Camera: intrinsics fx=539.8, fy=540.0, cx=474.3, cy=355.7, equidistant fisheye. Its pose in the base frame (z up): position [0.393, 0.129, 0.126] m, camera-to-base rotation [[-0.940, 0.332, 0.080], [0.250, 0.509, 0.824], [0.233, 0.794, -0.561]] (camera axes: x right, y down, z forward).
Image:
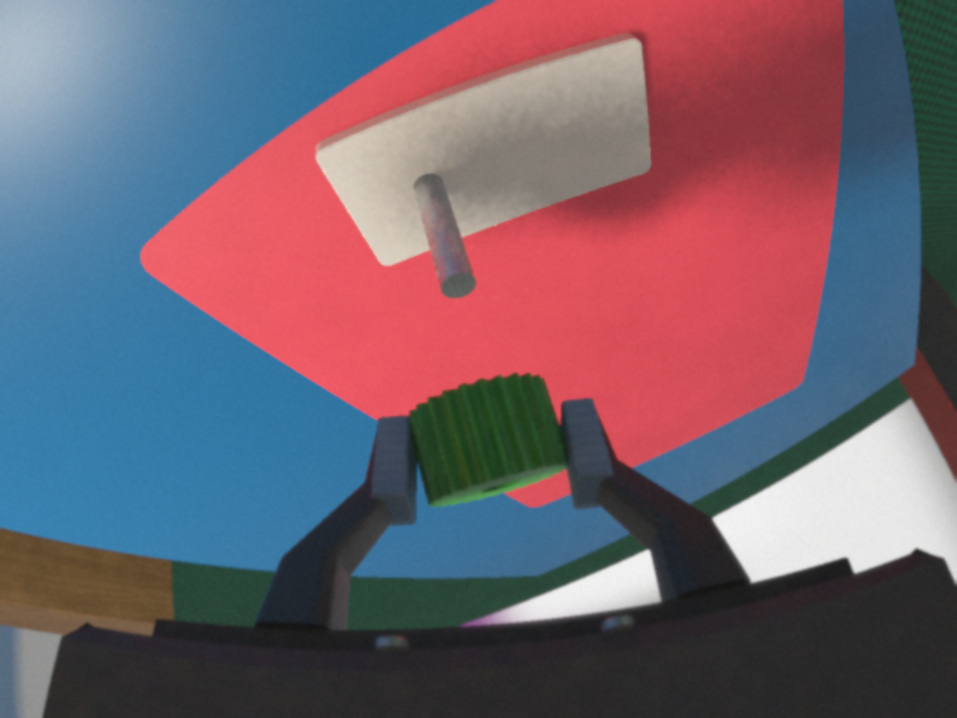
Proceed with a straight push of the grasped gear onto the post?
No. Swing the grasped gear's rear end 14.0° nearer to the camera, pivoting on its leading end. Shift the grasped gear 3.4 mm to the right and 14.4 mm nearer to the camera. Then guide it straight on.

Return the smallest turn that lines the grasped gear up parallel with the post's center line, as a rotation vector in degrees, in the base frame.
[14, -1, 0]

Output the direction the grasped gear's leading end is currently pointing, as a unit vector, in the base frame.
[-0.02, -0.24, -0.97]

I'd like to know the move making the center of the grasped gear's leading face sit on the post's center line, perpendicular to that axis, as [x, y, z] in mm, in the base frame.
[-4.9, -14.0, 0.0]

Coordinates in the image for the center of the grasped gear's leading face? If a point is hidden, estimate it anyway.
(476, 402)

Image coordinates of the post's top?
(458, 286)

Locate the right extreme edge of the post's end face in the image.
(476, 281)

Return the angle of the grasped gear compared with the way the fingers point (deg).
28.9

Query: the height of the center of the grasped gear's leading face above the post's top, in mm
21.7

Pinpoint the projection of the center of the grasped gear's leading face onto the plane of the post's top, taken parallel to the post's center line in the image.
(455, 327)

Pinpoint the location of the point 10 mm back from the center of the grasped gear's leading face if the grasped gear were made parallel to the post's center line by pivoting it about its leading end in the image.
(487, 441)
